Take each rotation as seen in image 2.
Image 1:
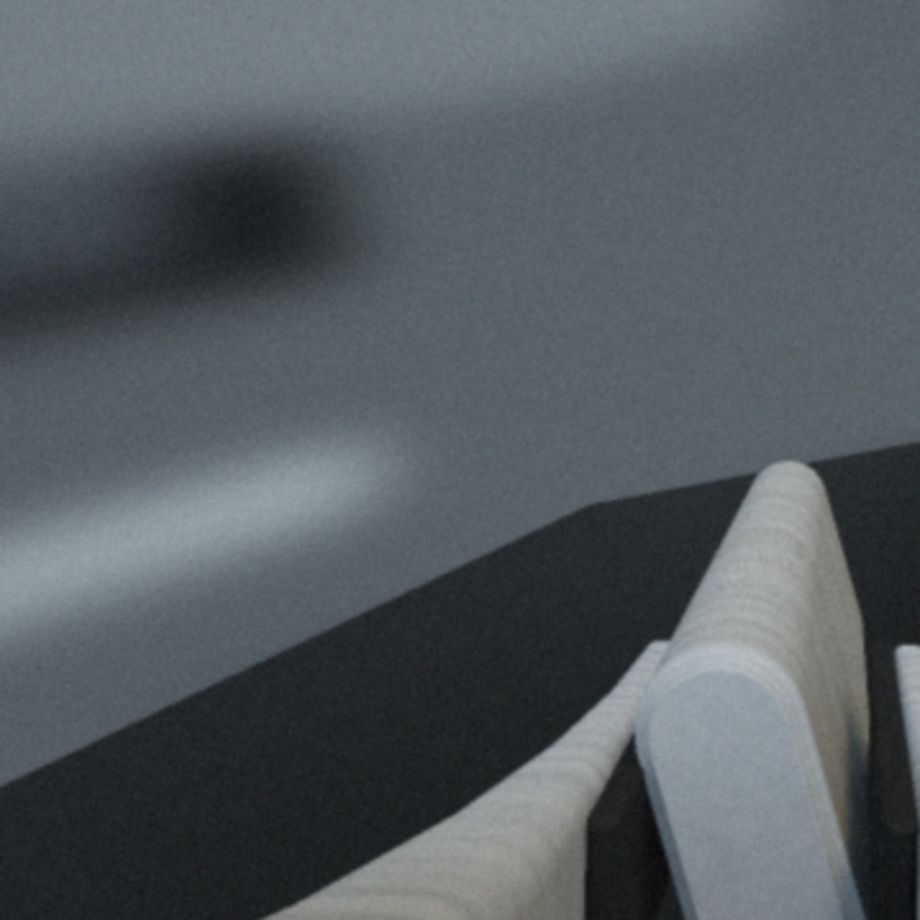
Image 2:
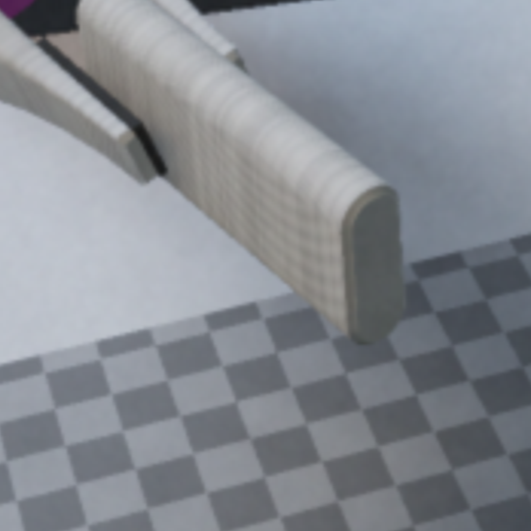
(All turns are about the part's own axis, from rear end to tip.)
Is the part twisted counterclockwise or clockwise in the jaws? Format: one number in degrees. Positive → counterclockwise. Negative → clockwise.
-17
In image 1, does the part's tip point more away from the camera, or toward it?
Away
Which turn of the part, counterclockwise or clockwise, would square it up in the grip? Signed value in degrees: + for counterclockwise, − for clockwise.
17
